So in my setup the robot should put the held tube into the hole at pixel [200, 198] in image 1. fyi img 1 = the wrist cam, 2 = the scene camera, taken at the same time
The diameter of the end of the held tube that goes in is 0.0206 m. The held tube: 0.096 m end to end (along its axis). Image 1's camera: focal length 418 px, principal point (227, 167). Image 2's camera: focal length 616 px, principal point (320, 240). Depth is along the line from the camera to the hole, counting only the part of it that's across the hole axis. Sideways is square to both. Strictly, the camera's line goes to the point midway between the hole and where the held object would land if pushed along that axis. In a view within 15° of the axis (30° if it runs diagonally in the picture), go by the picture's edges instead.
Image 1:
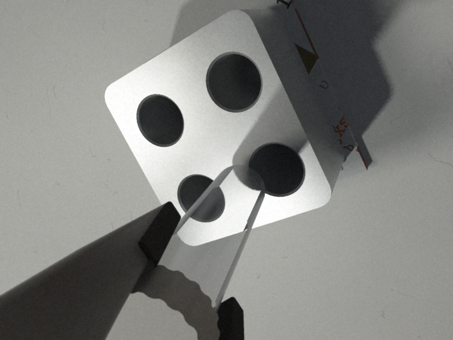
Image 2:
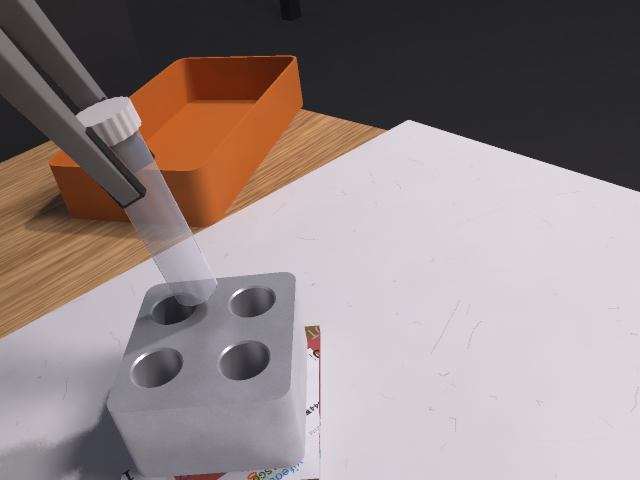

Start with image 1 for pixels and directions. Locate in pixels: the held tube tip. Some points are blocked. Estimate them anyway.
(240, 189)
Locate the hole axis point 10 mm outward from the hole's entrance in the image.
(191, 208)
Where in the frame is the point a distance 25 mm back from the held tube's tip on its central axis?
(226, 211)
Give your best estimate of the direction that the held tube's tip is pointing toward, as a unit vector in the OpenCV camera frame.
[0.22, -0.26, 0.94]
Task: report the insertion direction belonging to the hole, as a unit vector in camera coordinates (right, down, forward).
[0.36, -0.34, 0.87]
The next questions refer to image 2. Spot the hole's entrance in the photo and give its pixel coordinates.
(251, 300)
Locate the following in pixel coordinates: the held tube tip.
(197, 292)
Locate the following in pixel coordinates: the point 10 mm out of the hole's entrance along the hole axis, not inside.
(247, 284)
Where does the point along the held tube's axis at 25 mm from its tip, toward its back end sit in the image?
(176, 252)
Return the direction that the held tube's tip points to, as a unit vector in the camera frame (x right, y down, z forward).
[0.29, 0.77, 0.57]
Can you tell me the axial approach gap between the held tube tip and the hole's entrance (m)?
0.0085
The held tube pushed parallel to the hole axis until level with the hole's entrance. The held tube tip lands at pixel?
(202, 305)
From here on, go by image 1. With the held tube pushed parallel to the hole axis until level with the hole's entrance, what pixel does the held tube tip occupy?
(246, 181)
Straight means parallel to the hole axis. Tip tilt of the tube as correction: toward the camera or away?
As correction, the tip should be tilted 9.4° toward the camera.
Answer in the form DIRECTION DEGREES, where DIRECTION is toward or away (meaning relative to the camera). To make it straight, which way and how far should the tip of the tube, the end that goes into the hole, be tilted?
toward 9.4
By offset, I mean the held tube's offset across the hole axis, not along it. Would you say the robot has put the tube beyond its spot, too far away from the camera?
No
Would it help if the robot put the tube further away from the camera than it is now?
Yes
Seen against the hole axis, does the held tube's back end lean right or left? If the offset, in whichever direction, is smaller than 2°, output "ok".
right
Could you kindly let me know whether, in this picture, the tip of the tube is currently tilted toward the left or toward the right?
The tip is tilted toward the left.
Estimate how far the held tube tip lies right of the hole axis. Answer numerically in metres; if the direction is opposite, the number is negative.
+0.0093
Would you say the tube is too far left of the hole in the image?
No
